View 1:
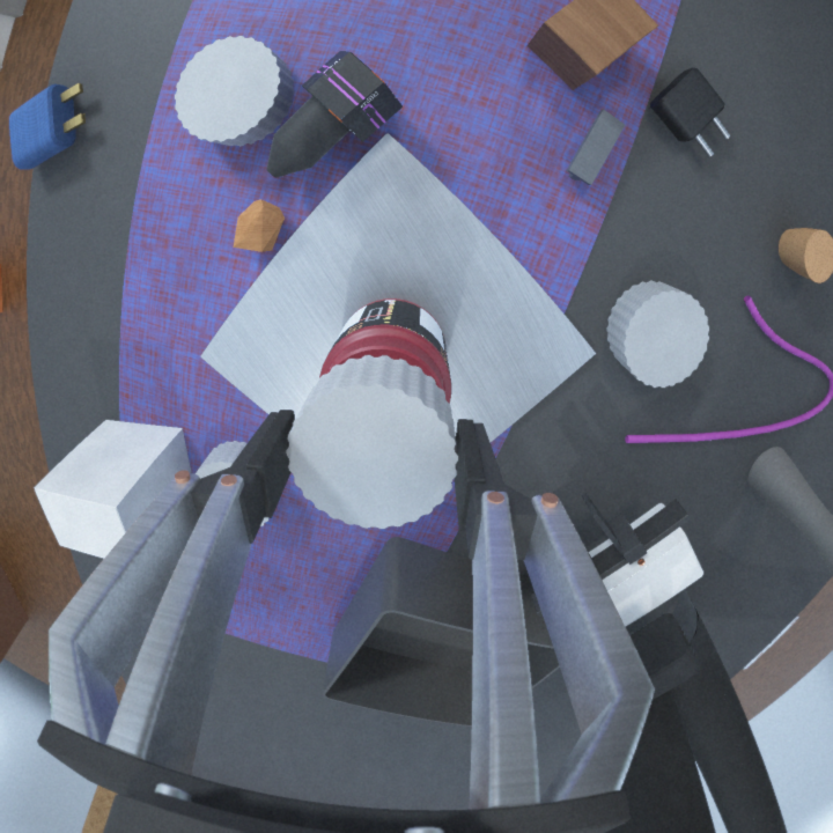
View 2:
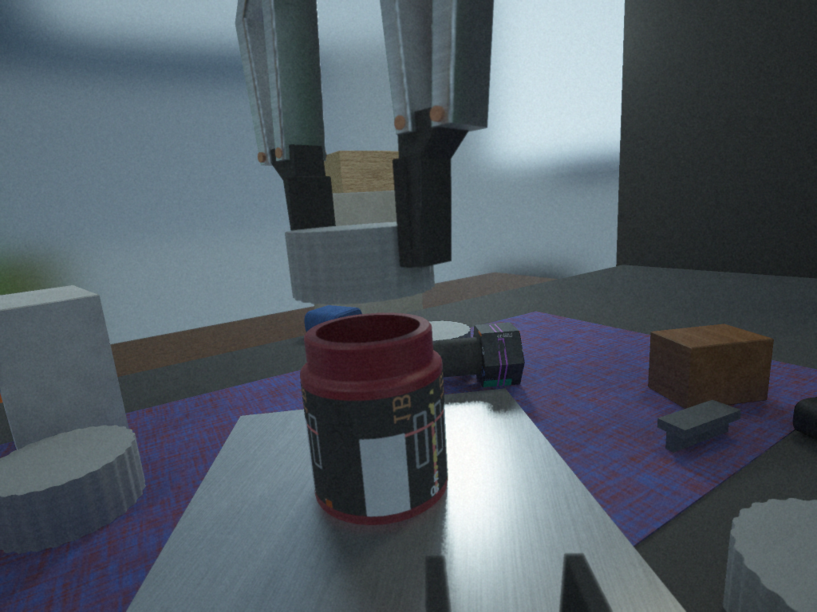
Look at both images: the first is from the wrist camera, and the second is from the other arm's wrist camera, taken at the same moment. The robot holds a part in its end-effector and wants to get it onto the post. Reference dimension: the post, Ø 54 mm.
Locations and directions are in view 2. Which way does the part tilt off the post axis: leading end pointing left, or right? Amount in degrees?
0 deg
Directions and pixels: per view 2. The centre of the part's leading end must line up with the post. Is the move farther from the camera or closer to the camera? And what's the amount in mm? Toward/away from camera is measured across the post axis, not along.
0 mm
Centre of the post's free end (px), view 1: (381, 407)
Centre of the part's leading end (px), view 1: (377, 426)
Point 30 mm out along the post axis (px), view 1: (374, 444)
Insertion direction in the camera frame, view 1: [0.01, -0.46, 0.89]
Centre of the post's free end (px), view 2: (368, 327)
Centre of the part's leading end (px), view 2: (364, 289)
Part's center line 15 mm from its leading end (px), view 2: (361, 253)
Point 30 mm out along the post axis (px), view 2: (361, 256)
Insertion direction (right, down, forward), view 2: [0.07, 0.97, 0.21]
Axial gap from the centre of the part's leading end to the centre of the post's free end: 16 mm
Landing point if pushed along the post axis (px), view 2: (368, 327)
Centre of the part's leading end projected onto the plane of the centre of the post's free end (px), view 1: (381, 407)
